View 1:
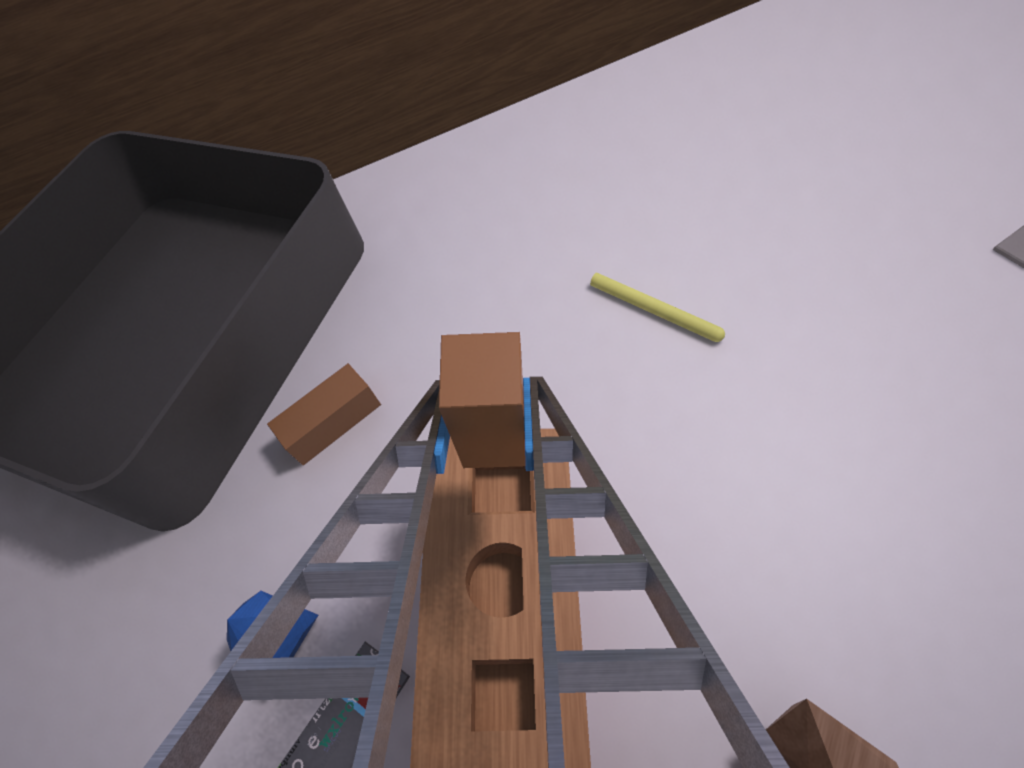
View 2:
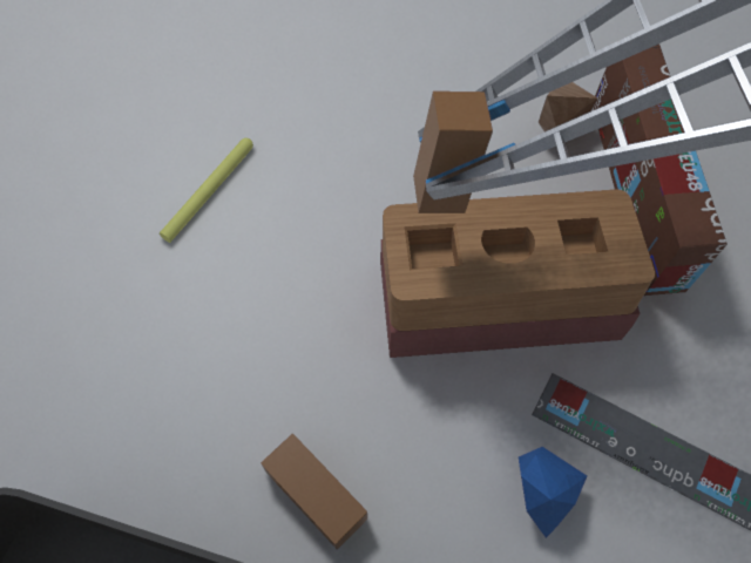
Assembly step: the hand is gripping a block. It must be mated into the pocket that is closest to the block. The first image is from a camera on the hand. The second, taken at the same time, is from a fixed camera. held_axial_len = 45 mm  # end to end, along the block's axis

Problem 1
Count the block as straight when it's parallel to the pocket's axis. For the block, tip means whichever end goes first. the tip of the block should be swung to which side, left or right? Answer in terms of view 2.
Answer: right
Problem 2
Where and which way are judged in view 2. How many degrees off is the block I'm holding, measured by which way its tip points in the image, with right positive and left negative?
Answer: -6°
